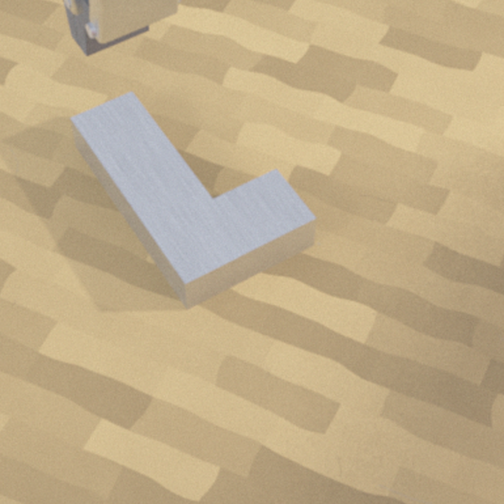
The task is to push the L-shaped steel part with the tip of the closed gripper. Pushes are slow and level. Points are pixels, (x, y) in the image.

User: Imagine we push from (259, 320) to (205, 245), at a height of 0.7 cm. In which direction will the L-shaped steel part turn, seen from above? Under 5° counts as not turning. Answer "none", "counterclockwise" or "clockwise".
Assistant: none
